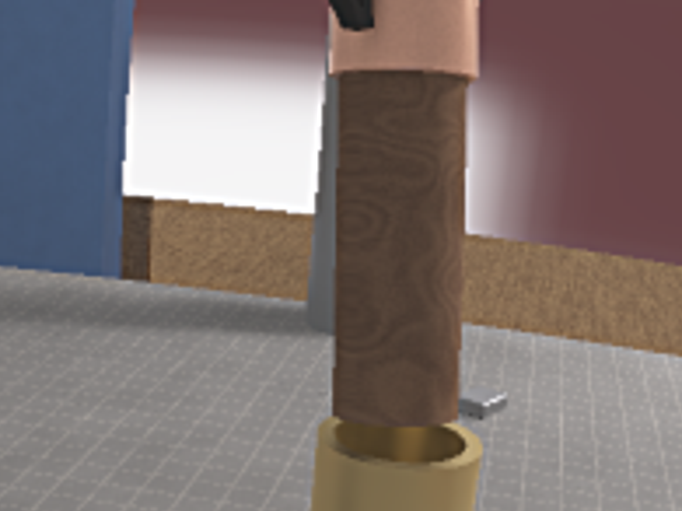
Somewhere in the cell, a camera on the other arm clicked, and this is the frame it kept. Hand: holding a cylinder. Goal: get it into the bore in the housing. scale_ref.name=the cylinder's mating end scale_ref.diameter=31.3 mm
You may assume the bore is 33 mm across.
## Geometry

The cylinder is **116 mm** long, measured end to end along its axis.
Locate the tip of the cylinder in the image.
[395, 415]
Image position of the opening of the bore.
[400, 437]
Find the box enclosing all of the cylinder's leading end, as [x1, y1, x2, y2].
[332, 405, 457, 426]
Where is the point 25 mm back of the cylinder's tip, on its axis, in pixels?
[398, 314]
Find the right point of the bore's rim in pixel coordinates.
[466, 445]
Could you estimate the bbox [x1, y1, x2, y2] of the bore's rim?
[333, 414, 466, 463]
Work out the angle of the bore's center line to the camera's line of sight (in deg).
69
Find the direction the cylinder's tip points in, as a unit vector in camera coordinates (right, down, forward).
[-0.02, 0.97, 0.25]
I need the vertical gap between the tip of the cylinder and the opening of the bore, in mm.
4.1
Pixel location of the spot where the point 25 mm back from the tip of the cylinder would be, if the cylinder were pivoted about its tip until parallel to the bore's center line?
[406, 318]
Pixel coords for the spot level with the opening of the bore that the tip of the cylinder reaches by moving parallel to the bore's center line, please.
[393, 431]
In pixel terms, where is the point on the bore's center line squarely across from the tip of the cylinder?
[402, 421]
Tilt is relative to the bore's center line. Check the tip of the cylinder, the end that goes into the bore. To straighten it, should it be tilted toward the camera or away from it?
Away from it
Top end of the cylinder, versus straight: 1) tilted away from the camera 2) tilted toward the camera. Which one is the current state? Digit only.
1
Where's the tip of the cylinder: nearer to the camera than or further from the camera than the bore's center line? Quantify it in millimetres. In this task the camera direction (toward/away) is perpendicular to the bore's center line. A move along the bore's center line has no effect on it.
Can't tell exactly from this view: somewhere between 4.0 mm nearer and 7.0 mm further. I'd look again from closer, or from another side.
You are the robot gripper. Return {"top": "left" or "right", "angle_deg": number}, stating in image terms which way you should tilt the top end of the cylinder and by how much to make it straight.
{"top": "right", "angle_deg": 5}
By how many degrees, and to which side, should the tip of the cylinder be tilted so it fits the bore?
5° to the left
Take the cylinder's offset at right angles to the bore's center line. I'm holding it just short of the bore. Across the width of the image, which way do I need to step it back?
To the right.
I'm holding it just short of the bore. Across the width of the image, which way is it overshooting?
To the left.
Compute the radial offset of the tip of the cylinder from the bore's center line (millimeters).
4.3
